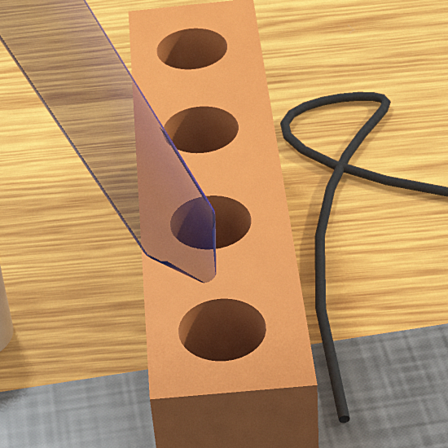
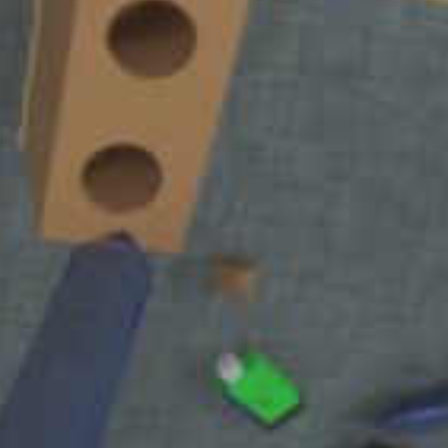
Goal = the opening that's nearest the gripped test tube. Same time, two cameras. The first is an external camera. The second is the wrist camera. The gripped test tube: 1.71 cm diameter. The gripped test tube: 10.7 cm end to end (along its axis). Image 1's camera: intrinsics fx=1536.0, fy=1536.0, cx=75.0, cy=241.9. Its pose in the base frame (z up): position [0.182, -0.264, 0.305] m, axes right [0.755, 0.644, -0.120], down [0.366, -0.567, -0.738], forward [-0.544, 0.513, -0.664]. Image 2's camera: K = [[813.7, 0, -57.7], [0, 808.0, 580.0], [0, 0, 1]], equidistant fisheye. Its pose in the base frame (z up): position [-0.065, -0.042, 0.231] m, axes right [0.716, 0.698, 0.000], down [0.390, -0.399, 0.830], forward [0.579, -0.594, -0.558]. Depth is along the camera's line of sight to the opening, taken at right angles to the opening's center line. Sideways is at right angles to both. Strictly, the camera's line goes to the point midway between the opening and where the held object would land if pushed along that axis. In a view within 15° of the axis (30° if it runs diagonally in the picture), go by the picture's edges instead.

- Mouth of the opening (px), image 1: (222, 329)
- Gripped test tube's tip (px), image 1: (207, 275)
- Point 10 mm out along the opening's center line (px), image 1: (219, 297)
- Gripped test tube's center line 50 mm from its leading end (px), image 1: (103, 114)
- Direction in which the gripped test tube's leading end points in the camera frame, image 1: [0.45, 0.63, 0.63]
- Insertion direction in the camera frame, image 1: [0.12, 0.74, 0.66]
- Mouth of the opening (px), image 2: (121, 179)
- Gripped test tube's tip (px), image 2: (124, 238)
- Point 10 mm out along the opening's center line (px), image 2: (129, 199)
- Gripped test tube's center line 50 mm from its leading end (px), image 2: (69, 380)
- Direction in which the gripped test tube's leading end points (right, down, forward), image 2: [0.35, -0.79, 0.51]
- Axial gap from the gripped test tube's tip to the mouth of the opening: 21 mm
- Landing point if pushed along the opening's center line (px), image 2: (109, 192)
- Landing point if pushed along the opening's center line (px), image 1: (213, 343)
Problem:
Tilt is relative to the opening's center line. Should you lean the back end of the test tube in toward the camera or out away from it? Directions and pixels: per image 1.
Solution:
away
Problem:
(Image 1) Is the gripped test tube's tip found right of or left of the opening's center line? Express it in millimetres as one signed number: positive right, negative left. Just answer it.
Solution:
-2
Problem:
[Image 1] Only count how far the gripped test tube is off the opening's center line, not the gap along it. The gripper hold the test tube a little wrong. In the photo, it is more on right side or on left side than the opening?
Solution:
Left side
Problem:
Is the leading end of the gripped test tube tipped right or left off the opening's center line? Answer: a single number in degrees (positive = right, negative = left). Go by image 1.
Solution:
20
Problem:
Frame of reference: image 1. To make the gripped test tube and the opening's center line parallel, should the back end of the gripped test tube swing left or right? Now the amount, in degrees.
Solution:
Right, 20°
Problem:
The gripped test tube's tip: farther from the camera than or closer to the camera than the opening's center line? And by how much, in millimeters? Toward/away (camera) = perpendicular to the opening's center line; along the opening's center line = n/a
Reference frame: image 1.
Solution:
Closer, 4 mm
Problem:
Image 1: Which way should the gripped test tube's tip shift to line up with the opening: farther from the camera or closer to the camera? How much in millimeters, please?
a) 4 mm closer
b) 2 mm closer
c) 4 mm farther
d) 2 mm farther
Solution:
c
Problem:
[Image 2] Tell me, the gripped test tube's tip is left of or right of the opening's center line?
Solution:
Left
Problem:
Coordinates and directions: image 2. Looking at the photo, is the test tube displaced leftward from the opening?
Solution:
Yes
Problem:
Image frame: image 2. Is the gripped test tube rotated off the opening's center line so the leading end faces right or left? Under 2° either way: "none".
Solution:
Right
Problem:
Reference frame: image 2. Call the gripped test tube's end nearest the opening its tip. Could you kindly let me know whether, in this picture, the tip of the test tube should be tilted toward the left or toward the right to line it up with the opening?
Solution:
The tip should be tilted toward the left.
